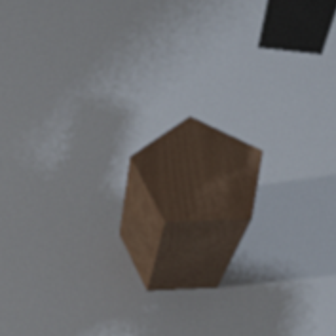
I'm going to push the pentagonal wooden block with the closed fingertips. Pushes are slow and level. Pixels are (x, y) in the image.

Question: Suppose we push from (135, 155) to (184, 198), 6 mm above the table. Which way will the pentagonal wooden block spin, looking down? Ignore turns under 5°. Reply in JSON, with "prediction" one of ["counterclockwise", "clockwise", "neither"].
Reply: {"prediction": "clockwise"}
